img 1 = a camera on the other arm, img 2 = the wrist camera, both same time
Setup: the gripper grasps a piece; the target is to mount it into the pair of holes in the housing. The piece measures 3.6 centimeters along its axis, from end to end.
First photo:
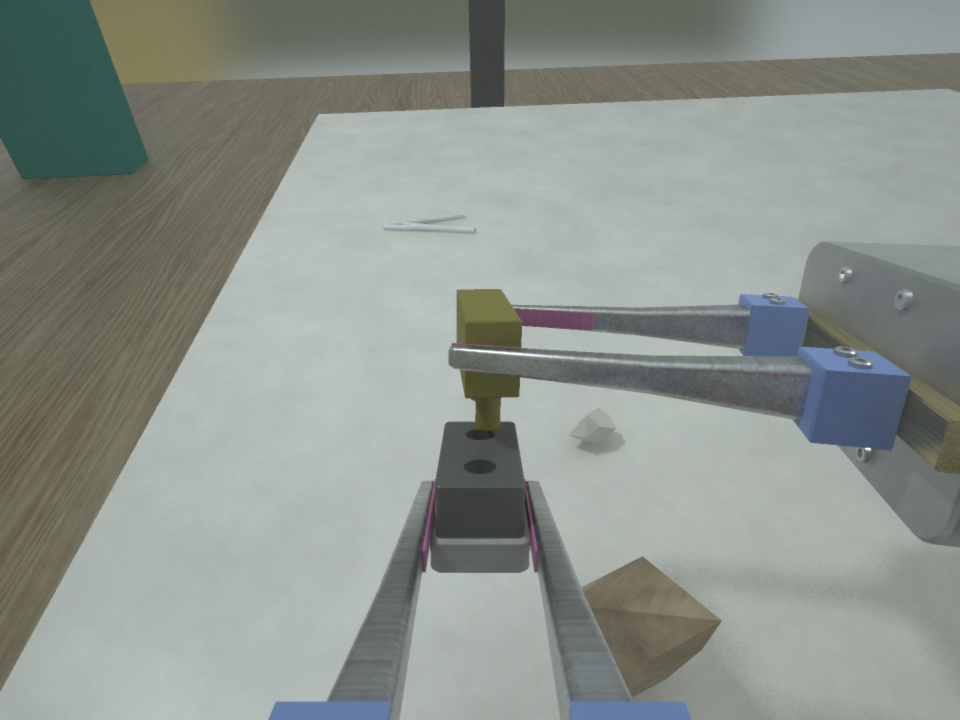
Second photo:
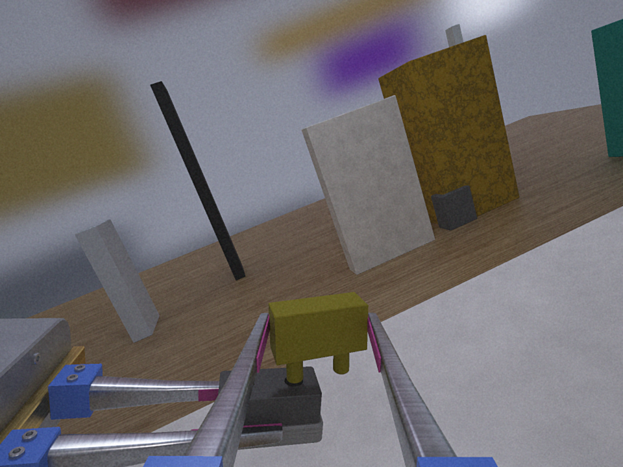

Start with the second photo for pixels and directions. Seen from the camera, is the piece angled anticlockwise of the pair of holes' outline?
Yes
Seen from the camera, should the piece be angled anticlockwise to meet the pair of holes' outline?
No
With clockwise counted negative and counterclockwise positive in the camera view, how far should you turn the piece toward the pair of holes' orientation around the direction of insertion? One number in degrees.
-5.6°
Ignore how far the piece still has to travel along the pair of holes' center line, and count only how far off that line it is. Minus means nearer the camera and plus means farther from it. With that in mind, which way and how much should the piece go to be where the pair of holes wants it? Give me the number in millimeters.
-3 mm
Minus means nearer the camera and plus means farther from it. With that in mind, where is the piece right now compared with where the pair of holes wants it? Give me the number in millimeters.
+3 mm
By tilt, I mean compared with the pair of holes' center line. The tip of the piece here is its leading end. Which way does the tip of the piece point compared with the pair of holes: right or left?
Right
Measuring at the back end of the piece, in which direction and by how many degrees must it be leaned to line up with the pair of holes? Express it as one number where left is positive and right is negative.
-4.0°
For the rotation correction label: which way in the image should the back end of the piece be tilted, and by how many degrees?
Right, 4.0°
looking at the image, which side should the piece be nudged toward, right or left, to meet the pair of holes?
left
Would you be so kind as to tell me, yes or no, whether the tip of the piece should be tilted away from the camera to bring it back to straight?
No
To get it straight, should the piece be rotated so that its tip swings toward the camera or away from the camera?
Toward the camera
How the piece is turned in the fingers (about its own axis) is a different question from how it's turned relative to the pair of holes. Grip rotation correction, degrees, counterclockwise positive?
-17.0°
